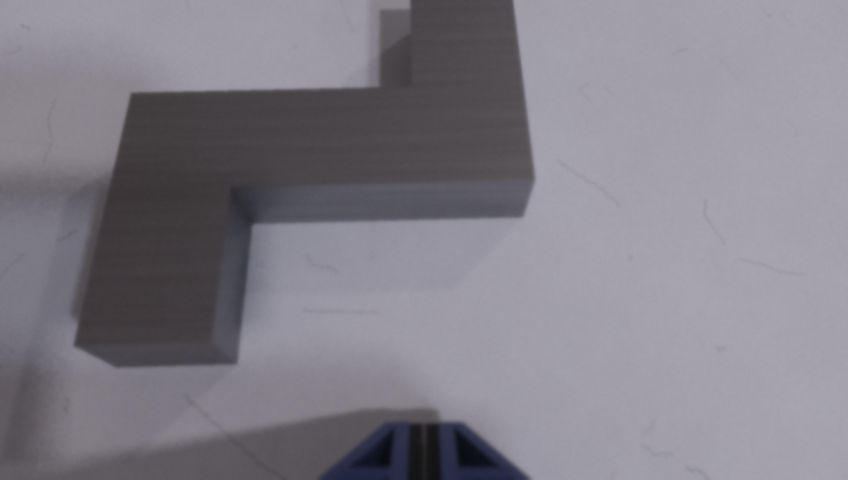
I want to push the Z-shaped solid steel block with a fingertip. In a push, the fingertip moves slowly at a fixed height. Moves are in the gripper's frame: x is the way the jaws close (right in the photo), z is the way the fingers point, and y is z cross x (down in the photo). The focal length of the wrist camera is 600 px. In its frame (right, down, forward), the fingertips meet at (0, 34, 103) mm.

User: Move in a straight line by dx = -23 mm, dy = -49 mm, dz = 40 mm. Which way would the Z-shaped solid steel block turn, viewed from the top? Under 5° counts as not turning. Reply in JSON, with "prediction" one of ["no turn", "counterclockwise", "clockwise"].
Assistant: {"prediction": "no turn"}
